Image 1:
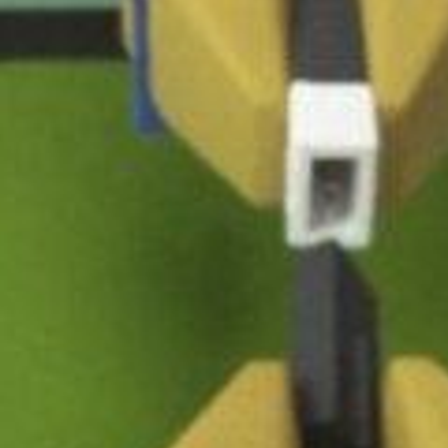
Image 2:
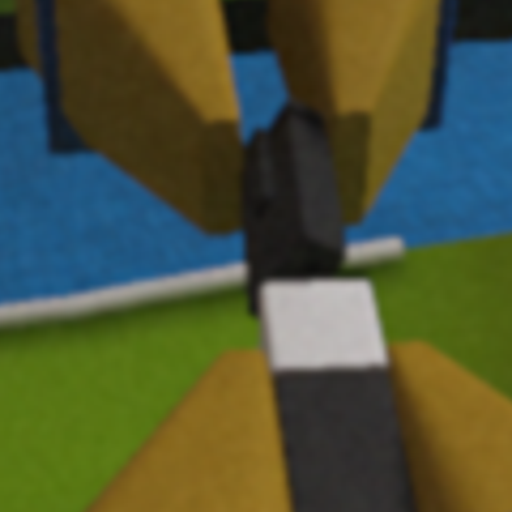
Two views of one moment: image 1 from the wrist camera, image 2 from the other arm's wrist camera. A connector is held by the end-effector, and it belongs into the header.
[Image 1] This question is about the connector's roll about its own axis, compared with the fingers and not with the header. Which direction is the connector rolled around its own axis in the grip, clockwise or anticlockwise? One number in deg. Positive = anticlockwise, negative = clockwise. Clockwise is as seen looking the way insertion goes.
+30.4

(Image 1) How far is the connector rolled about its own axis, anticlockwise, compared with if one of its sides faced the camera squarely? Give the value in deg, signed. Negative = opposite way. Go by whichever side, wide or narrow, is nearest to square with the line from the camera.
+26.5

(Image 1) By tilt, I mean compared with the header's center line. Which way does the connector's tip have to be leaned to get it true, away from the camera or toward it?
Away

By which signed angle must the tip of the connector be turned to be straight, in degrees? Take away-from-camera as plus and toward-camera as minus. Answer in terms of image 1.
+2.5°

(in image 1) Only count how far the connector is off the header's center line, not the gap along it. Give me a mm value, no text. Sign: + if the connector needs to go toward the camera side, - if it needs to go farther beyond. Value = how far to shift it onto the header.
1.8

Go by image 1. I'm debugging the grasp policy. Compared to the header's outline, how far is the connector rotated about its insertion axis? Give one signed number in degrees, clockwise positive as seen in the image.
-30.1°

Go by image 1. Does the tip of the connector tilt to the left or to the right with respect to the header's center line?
Right
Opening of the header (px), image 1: x=332, y=196
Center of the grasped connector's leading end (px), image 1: x=336, y=274
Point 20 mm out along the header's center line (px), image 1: x=340, y=320
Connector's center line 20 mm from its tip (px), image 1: x=337, y=421
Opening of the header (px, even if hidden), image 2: x=311, y=347
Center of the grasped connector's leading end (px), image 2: x=297, y=286
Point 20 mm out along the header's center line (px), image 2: x=289, y=215
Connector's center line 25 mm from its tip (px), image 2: x=281, y=151
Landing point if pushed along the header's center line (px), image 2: x=310, y=363
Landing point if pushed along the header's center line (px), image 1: x=332, y=208

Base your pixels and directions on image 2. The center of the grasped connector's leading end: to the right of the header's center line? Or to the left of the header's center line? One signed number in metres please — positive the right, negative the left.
-0.0003

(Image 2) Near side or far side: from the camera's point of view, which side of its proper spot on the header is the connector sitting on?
Far side
